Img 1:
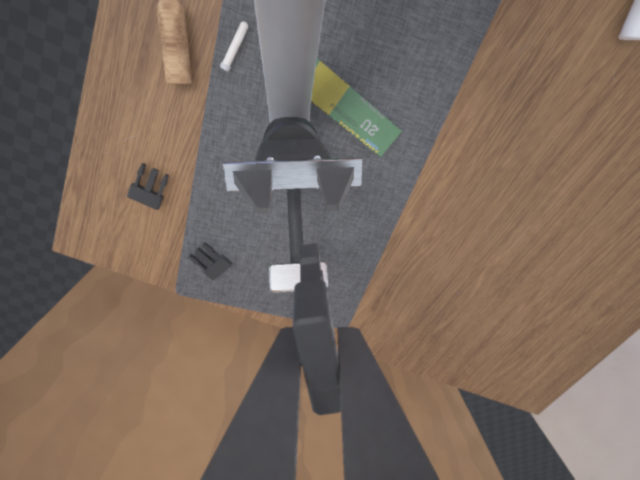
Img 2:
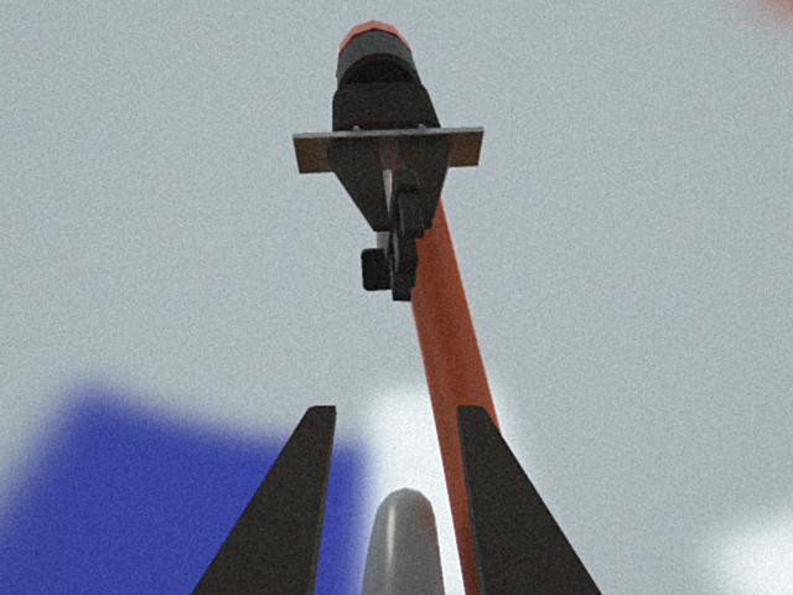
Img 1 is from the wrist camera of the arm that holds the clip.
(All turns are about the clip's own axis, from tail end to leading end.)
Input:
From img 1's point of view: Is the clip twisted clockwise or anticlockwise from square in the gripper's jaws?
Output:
anticlockwise
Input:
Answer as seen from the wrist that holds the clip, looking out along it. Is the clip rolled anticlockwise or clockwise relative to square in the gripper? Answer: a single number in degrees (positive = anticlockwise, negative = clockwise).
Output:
8
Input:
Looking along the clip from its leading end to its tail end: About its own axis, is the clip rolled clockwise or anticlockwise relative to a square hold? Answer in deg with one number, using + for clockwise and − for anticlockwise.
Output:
8
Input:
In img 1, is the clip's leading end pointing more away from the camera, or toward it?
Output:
away
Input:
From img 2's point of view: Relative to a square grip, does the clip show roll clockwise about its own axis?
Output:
yes
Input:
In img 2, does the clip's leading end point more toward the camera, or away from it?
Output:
toward
